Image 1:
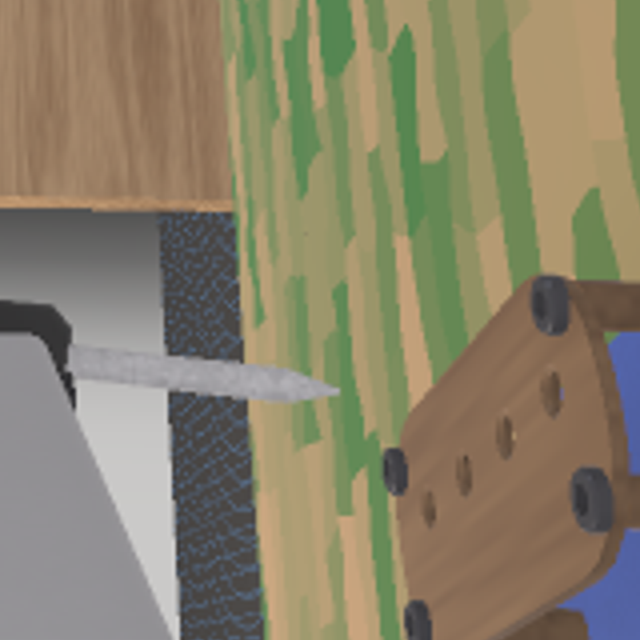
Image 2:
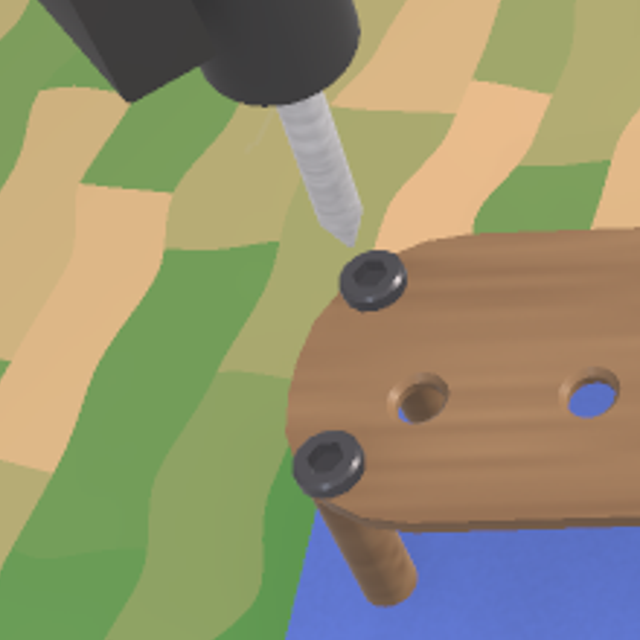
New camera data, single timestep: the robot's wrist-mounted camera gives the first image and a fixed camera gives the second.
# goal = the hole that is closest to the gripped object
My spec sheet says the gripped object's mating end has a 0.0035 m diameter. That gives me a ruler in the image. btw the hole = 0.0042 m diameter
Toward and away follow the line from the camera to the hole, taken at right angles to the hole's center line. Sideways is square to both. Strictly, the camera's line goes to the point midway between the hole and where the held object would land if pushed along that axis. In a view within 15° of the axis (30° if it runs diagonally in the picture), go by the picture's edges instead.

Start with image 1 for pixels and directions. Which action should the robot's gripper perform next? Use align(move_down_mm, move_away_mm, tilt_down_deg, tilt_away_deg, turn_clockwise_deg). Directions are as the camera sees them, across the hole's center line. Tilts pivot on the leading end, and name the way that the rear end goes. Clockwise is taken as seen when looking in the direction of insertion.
align(-0.5, 0.2, 5, -9, 0)
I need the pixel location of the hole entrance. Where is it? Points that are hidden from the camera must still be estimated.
[551, 391]
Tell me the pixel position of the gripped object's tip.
[339, 391]
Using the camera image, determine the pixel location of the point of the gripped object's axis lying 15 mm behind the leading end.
[188, 374]
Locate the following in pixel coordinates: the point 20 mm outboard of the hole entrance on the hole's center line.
[351, 386]
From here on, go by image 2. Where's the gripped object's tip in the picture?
[351, 245]
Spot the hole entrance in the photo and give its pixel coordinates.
[417, 398]
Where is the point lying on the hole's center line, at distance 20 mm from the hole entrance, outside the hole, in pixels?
[355, 260]
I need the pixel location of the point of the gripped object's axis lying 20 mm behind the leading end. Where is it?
[304, 111]
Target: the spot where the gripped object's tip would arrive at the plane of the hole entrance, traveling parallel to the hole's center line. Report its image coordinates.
[418, 393]
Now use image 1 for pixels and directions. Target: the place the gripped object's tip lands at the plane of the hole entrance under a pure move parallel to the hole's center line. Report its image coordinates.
[552, 396]
